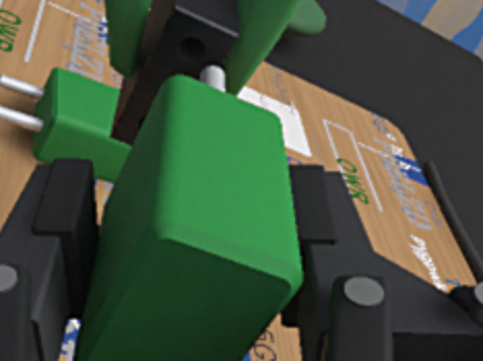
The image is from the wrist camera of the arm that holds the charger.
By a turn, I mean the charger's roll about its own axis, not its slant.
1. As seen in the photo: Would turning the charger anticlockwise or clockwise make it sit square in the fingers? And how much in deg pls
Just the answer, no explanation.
anticlockwise, 23.6°
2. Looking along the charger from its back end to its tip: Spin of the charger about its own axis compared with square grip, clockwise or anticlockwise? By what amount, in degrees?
clockwise, 23.6°
